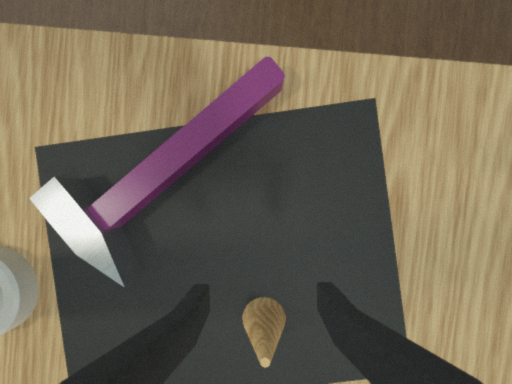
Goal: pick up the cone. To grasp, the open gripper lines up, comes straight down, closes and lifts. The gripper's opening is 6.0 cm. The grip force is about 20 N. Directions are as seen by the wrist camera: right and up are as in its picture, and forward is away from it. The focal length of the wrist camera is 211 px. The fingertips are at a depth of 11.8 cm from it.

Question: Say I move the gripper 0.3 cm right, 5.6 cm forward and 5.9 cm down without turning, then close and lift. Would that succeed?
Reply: No

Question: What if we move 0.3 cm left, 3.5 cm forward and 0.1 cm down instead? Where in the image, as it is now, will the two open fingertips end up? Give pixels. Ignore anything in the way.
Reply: [216, 275] and [298, 274]

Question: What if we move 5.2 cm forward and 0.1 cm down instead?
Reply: [224, 266] and [298, 265]
